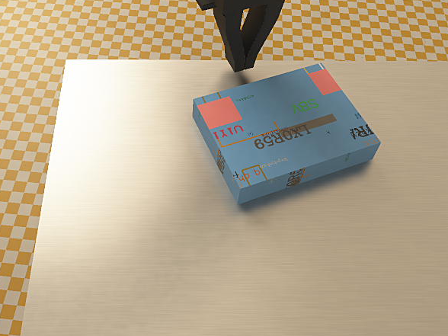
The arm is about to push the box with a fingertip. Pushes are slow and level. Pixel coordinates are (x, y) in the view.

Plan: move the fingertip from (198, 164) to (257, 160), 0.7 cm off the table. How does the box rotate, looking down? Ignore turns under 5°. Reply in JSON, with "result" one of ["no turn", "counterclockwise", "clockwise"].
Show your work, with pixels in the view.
In the view, it goes mostly right.
The center of mass is at (282, 128). Projected to the push's height, it's at (281, 132).
The push's line passes below the center of mass.
Pushing right, below the center of mass, turns it counterclockwise.
Answer: {"result": "counterclockwise"}
